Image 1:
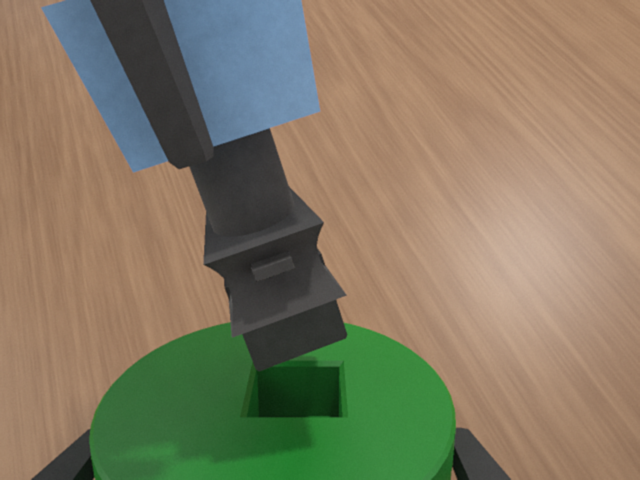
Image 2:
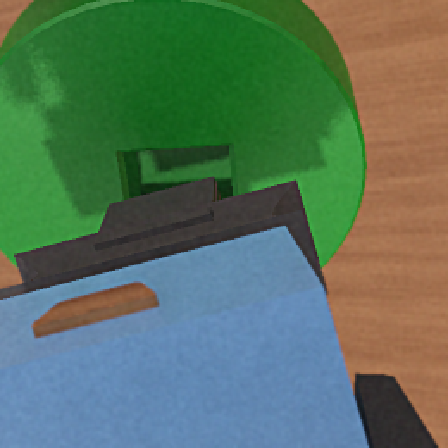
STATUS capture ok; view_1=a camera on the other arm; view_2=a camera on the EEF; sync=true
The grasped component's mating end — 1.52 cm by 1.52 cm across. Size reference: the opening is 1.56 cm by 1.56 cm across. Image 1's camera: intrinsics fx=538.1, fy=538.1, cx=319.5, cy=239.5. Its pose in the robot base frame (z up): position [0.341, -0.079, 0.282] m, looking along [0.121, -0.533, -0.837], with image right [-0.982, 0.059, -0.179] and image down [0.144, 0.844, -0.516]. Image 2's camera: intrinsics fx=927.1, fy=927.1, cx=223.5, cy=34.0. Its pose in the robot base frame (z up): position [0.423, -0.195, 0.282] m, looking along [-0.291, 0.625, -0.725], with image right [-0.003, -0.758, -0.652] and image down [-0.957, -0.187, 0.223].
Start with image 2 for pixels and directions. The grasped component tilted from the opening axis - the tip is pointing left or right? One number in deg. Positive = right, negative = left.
2
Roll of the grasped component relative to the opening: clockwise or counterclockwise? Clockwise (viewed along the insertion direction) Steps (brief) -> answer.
Across its tip, its midline runs from (128, 251) to (226, 225)
Matched to the opening, that would run from (126, 241) to (228, 235)
So it's rolled about 12° counterclockwise
So: counterclockwise
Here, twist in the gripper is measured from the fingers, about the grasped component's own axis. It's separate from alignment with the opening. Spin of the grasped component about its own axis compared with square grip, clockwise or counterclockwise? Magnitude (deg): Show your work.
Across its tip, its midline runs from (128, 251) to (226, 225)
Square in the fingers, that would run from (126, 237) to (228, 239)
So it's rolled about 17° counterclockwise
So: counterclockwise, 17°
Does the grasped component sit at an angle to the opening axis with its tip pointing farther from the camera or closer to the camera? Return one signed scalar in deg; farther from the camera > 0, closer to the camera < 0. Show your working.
If it were straight, the grasped component would be seen about 40° from end-on
It's seen about 23° from end-on
Its rear end leans 40 - 23 = 17° closer to the camera, so its tip points farther from the camera
So: 17
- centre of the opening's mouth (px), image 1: (296, 386)
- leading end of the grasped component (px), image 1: (296, 336)
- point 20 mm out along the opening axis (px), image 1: (294, 280)
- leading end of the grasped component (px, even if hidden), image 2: (177, 238)
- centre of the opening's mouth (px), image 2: (180, 195)
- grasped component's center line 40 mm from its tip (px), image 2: (150, 397)
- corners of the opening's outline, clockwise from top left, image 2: (122, 154), (228, 148), (236, 233), (134, 239)
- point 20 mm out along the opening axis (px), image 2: (172, 288)
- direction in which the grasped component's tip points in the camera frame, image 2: [0.02, -0.18, 0.98]
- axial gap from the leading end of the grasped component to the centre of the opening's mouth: 9.8 mm
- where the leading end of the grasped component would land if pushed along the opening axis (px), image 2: (180, 195)
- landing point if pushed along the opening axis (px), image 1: (296, 386)
